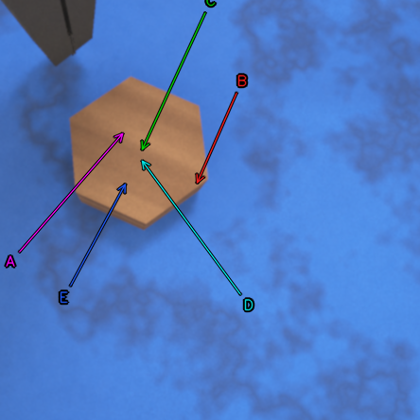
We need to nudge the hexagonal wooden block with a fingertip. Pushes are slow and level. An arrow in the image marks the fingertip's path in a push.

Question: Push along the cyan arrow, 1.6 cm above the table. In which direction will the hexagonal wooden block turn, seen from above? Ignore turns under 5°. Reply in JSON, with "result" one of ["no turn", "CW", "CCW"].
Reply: {"result": "no turn"}
